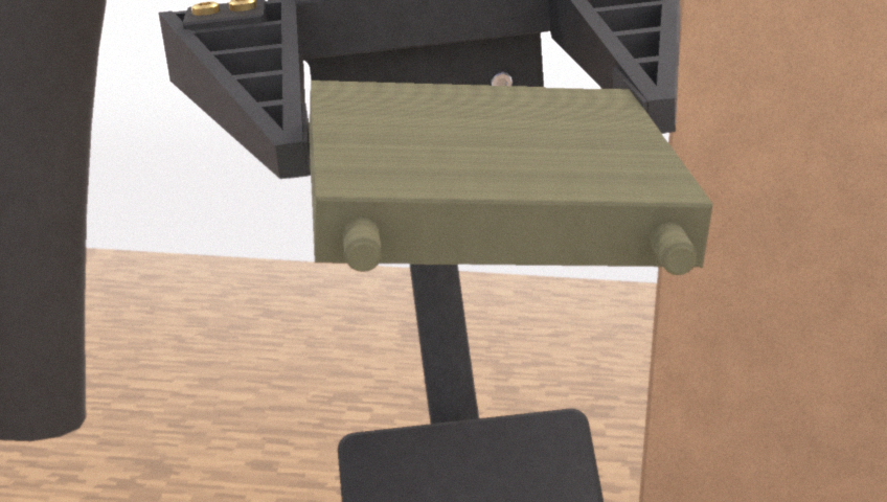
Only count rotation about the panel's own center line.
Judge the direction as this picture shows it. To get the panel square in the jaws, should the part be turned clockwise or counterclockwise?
counterclockwise

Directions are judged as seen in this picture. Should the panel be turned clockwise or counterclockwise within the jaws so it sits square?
counterclockwise

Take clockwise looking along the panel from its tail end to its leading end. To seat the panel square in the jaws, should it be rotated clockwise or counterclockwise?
clockwise
